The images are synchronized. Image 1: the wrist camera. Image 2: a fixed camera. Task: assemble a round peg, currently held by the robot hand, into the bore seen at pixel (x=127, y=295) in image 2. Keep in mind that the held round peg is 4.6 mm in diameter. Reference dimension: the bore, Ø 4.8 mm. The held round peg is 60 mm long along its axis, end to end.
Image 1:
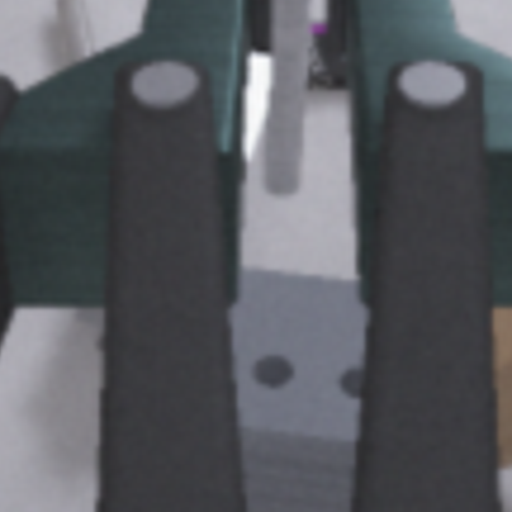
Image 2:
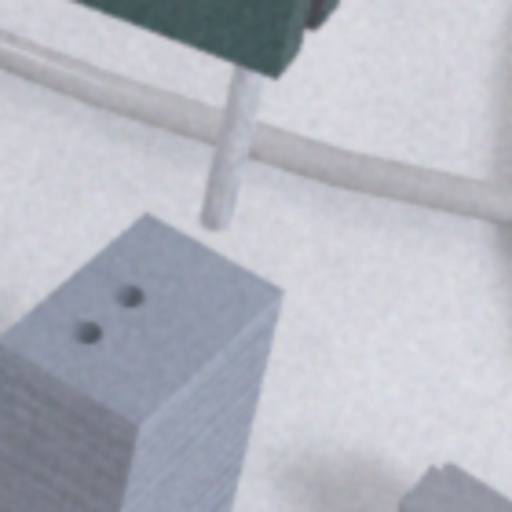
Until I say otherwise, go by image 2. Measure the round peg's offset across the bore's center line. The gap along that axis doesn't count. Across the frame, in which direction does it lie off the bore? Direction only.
right

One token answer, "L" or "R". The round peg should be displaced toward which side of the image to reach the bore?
L

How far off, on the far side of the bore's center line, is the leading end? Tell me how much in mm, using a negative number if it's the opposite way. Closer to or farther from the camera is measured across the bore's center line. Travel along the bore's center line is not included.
-3.7

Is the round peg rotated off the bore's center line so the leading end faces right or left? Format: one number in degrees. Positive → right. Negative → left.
0
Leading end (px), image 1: (281, 184)
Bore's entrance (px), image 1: (273, 371)
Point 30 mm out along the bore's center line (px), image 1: (276, 174)
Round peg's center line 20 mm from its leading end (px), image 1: (288, 44)
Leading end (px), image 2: (214, 221)
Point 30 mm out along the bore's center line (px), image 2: (162, 131)
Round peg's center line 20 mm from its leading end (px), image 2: (240, 111)
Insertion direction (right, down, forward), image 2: [-0.18, 0.84, 0.51]
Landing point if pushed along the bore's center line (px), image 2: (191, 327)
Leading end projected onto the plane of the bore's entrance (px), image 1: (278, 305)

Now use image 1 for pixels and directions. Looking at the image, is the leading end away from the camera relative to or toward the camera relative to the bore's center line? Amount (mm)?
Away, 10.4 mm

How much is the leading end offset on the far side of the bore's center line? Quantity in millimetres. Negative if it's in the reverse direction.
+10.4
